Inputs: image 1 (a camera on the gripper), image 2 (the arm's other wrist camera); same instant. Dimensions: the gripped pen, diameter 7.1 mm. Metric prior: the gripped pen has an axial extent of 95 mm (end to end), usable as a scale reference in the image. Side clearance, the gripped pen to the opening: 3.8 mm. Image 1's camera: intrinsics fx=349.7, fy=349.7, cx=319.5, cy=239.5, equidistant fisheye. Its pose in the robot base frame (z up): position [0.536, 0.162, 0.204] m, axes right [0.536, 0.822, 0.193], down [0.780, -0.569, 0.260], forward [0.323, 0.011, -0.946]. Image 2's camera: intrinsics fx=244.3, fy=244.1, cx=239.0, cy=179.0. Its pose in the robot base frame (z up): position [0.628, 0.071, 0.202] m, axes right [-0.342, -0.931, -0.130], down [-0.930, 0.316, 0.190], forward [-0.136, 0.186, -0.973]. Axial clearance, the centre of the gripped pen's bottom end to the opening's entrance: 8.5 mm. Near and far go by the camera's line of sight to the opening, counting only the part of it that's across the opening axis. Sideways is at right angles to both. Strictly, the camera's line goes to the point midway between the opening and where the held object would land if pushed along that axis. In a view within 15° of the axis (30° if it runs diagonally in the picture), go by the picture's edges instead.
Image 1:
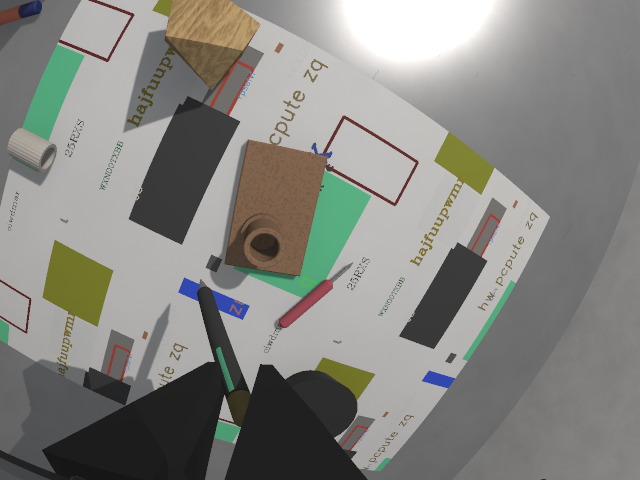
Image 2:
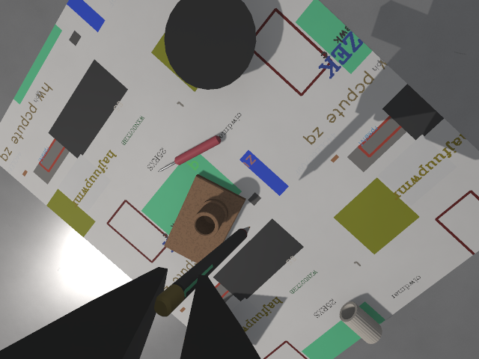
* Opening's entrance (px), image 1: [264, 248]
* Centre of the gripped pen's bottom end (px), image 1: [200, 279]
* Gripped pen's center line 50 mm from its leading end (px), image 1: [216, 332]
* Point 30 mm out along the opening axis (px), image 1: [267, 268]
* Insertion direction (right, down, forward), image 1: [-0.19, -0.26, 0.95]
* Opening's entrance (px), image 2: [204, 225]
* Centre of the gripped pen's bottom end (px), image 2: [249, 226]
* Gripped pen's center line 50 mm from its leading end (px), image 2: [219, 254]
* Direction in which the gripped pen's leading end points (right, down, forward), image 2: [0.34, -0.09, 0.94]
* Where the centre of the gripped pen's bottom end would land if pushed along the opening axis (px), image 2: [250, 222]
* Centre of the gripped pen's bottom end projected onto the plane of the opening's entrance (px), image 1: [202, 273]
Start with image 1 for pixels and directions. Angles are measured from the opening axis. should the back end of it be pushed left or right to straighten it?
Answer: left
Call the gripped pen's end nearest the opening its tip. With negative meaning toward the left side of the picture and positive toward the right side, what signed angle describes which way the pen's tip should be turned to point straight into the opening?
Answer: +13°
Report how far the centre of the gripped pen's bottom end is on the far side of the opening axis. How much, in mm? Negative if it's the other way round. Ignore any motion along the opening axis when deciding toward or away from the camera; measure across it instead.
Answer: 17.8
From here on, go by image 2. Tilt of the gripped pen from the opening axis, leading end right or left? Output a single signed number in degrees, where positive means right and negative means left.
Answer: 13
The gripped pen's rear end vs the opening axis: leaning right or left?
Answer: Left
